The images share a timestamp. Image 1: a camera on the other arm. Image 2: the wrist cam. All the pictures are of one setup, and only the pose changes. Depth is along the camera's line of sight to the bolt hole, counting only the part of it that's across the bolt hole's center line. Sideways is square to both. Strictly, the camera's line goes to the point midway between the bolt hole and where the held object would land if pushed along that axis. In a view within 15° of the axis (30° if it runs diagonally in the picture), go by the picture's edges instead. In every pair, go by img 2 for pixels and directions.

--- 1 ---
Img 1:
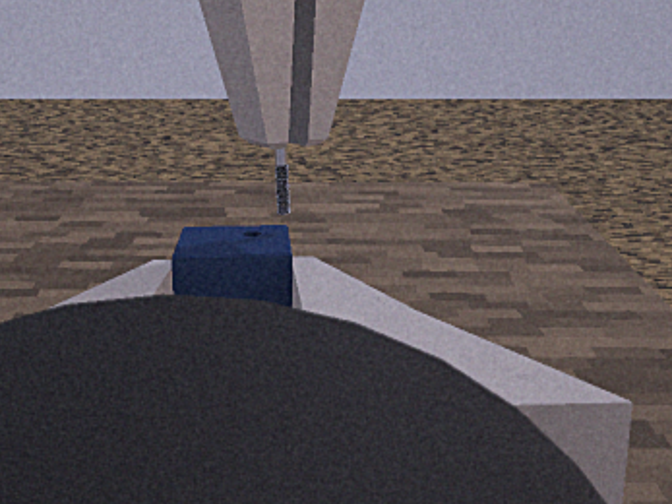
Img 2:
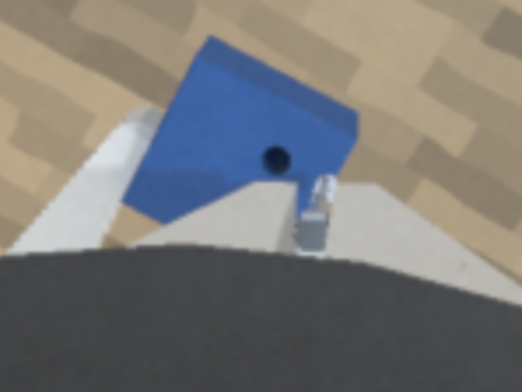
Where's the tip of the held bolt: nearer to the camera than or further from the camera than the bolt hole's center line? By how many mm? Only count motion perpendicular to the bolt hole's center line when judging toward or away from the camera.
further, 0.6 mm
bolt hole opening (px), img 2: (275, 160)
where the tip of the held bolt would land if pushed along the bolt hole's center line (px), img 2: (328, 176)
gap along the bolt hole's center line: 4.3 mm

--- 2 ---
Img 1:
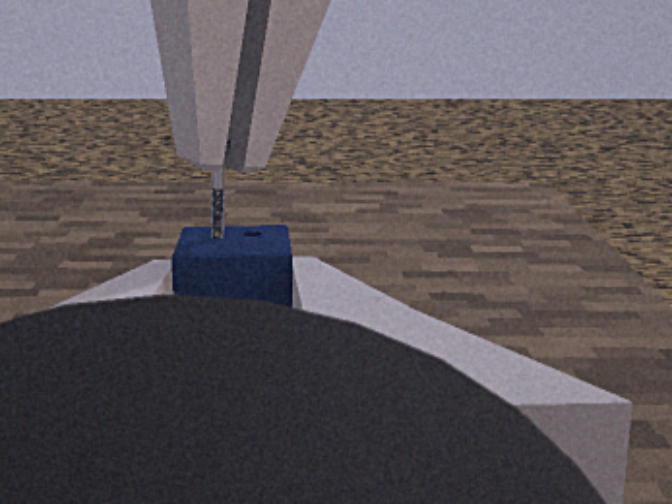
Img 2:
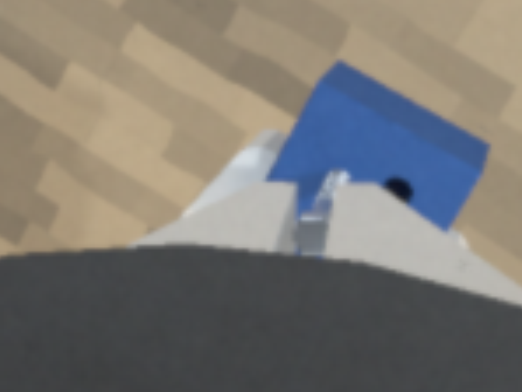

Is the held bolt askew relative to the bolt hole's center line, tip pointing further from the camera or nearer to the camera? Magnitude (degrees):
nearer, 2 deg
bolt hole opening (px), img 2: (397, 192)
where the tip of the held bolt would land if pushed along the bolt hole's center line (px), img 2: (338, 179)
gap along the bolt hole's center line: 0.2 mm
